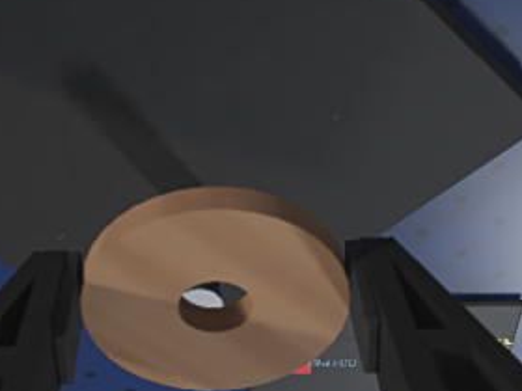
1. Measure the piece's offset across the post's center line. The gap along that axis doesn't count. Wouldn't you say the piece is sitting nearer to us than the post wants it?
Yes
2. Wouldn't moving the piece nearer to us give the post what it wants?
No
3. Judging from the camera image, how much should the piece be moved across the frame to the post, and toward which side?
2.4 mm toward the left
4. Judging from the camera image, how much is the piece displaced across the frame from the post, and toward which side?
2.4 mm toward the right
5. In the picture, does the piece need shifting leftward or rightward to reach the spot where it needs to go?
It needs shifting leftward.
